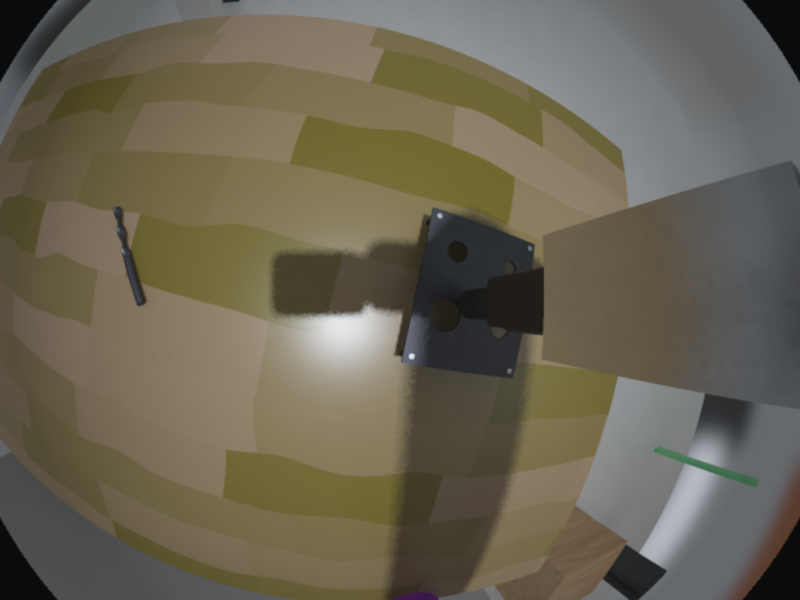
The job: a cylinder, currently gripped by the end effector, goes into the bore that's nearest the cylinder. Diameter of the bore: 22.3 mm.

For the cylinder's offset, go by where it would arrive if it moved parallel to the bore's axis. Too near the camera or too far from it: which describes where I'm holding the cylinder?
Too far from it.

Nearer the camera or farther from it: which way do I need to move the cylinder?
Nearer the camera.

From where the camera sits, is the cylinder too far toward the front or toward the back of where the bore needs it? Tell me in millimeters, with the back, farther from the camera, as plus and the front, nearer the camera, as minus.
+13.6 mm

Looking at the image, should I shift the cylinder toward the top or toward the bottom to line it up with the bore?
Shift it toward the bottom of the image.
